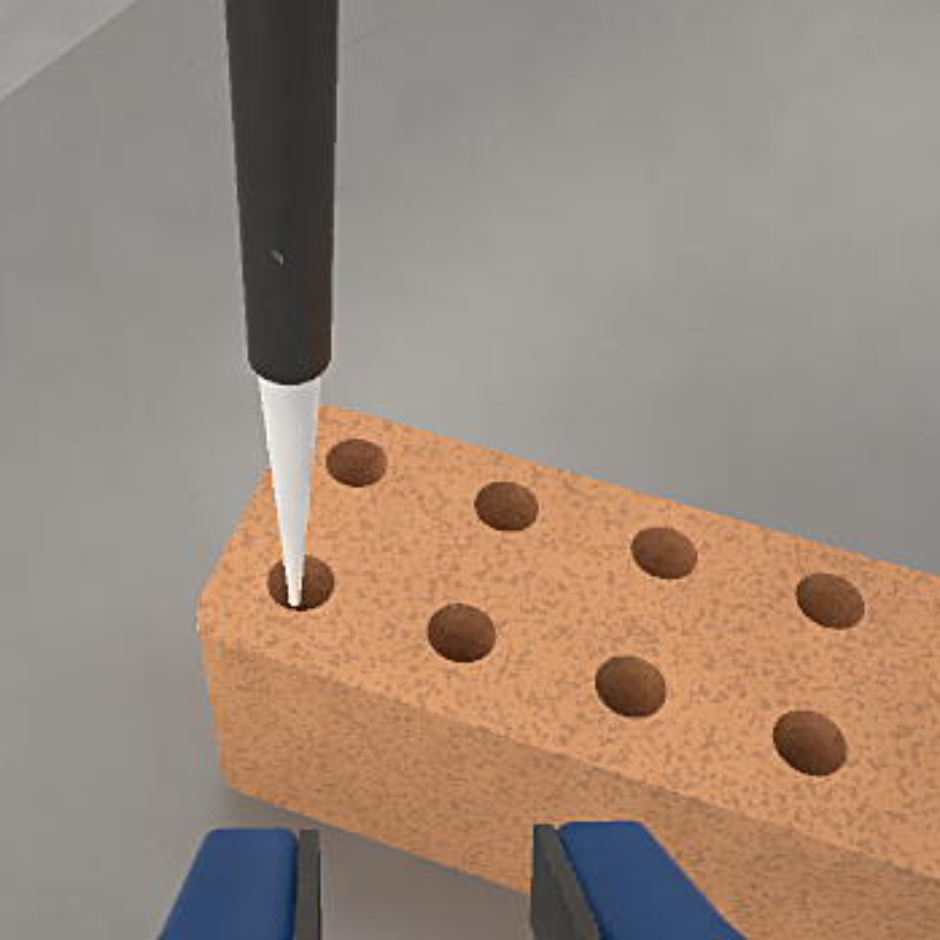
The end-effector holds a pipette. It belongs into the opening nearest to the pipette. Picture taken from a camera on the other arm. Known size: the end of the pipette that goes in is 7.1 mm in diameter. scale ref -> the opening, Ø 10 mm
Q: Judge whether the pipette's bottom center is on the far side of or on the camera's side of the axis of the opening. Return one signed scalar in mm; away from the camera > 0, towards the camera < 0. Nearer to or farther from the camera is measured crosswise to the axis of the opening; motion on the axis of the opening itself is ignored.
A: -3.5

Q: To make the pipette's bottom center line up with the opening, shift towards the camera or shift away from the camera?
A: Away

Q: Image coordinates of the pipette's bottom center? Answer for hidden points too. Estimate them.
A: [294, 602]

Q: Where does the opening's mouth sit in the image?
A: [301, 582]

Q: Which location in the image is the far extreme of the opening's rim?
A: [300, 554]

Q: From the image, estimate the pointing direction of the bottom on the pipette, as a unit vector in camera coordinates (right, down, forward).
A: [-0.02, 0.53, 0.85]

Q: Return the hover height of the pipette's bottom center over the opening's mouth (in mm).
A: 0.2

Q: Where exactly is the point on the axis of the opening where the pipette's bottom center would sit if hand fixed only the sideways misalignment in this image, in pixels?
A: [301, 581]

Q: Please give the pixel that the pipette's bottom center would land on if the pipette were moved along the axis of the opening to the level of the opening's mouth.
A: [294, 602]
